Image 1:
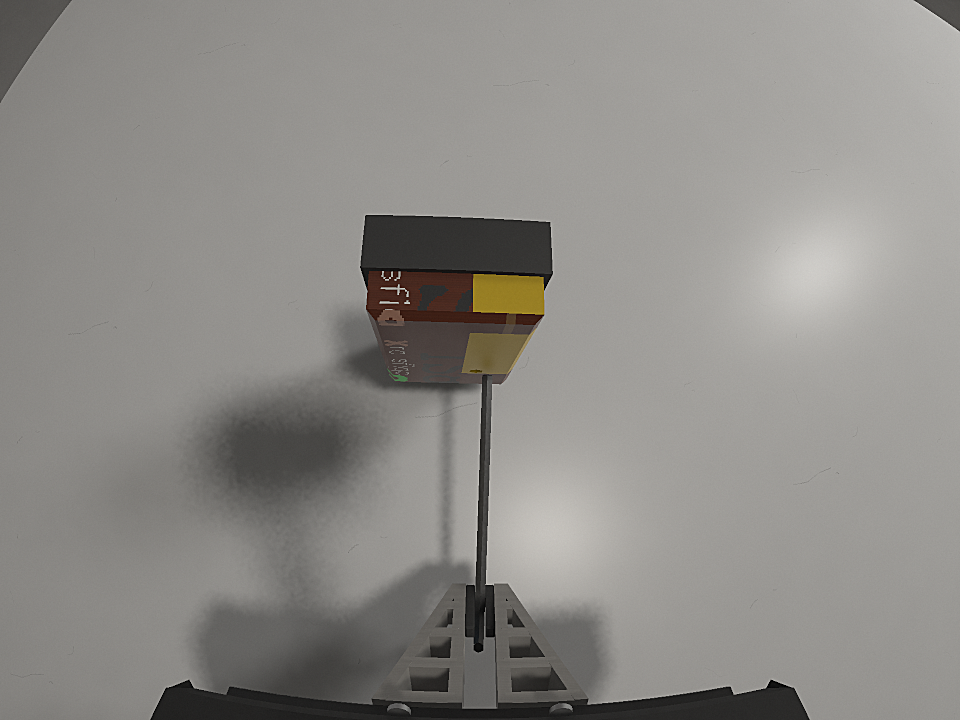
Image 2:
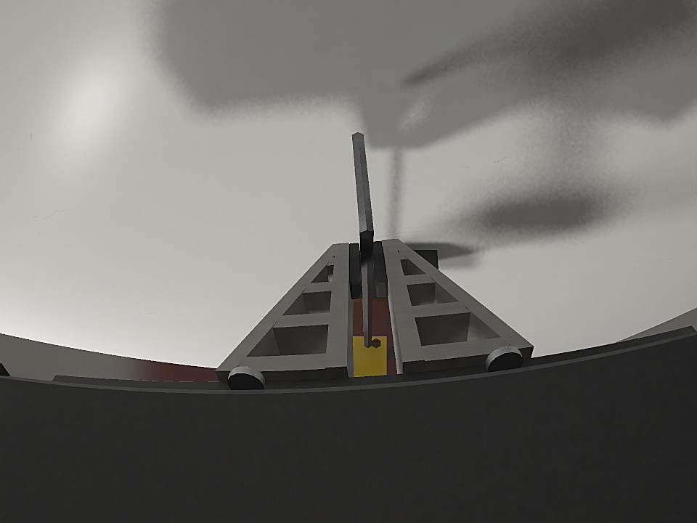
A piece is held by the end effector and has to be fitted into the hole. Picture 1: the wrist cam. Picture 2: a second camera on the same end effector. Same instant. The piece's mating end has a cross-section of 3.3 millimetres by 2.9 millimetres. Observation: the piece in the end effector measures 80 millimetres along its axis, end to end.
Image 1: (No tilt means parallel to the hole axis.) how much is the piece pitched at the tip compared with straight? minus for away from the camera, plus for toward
+5°
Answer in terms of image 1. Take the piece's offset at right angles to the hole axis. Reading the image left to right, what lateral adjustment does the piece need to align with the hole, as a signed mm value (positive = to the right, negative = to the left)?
-3.2 mm
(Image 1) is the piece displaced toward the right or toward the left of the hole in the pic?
toward the right
